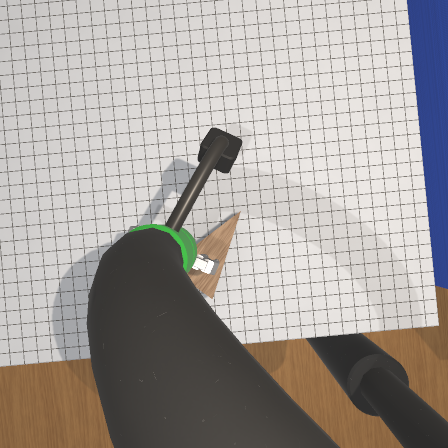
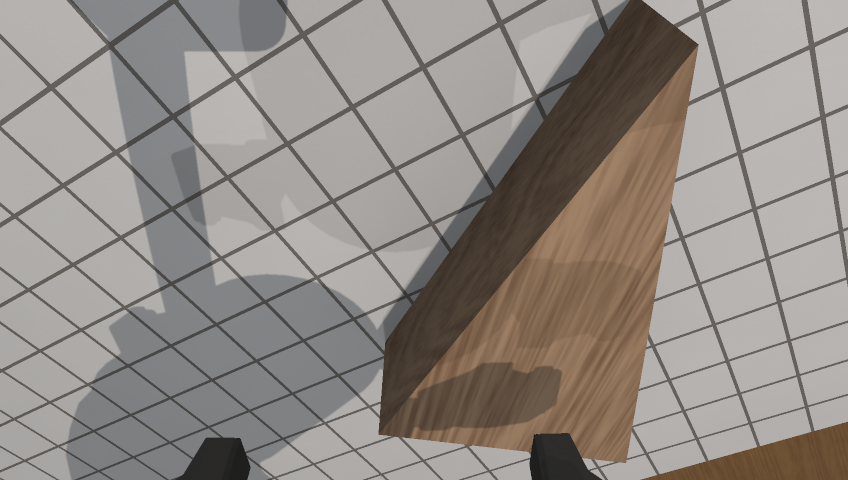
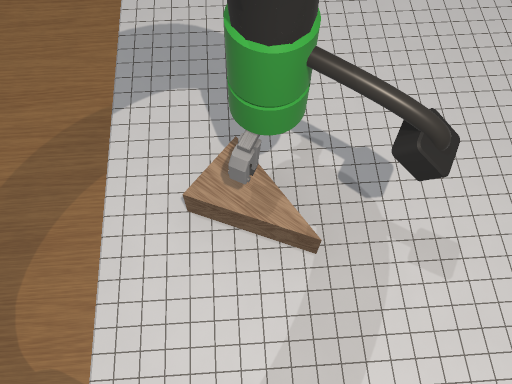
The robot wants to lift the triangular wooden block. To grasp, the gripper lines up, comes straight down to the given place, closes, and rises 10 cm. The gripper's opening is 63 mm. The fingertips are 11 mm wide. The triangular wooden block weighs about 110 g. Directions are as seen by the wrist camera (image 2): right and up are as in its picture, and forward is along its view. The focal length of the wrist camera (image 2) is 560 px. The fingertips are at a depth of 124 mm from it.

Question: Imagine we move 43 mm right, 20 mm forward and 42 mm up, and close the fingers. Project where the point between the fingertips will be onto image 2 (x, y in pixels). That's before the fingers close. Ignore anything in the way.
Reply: [561, 259]

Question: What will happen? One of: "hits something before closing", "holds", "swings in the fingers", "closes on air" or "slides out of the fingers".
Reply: holds
